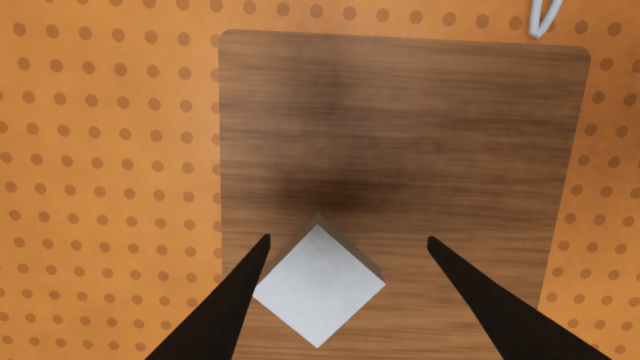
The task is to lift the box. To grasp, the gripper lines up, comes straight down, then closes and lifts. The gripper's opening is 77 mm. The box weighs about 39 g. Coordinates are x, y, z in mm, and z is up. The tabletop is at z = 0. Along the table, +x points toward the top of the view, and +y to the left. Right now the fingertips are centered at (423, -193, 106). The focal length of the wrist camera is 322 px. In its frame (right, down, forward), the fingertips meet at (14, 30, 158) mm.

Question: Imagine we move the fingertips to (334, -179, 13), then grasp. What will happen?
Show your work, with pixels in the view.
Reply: Open fingertips: (274, 297) and (367, 298)
Their height above the table: 13 mm
Way in: a finger hits the box at (269, 303).
Answer: A finger hits the box on the way in.
